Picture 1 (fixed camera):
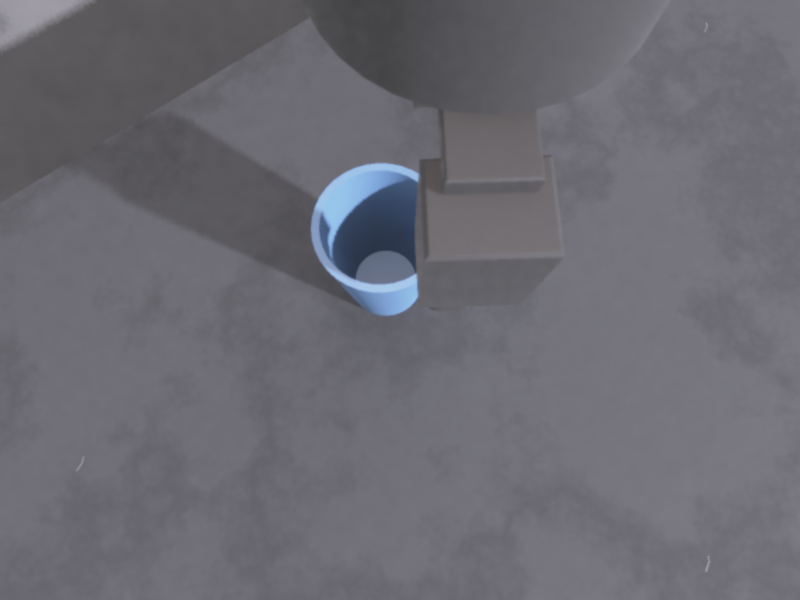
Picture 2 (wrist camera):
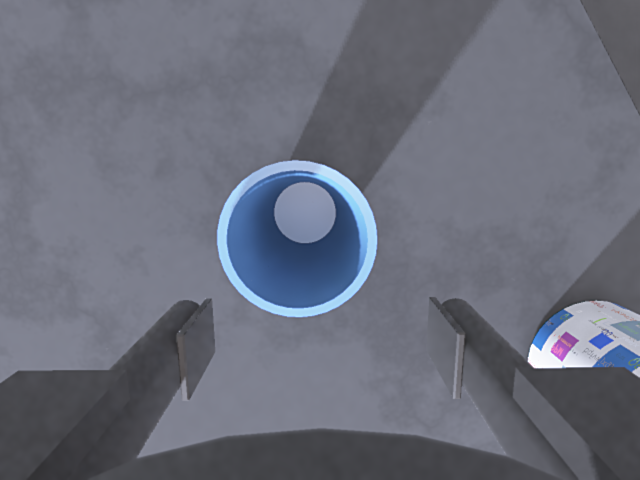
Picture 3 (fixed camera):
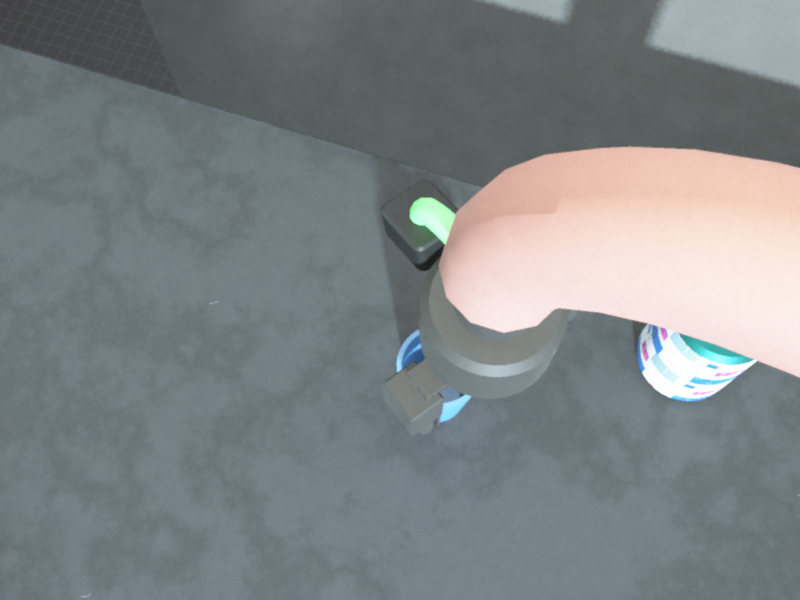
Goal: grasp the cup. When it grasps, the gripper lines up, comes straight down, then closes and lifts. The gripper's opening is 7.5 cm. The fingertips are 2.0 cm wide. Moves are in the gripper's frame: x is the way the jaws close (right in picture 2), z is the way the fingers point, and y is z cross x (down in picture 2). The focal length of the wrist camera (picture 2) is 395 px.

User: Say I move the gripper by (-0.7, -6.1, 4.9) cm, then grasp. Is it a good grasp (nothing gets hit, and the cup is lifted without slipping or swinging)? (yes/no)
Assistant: no
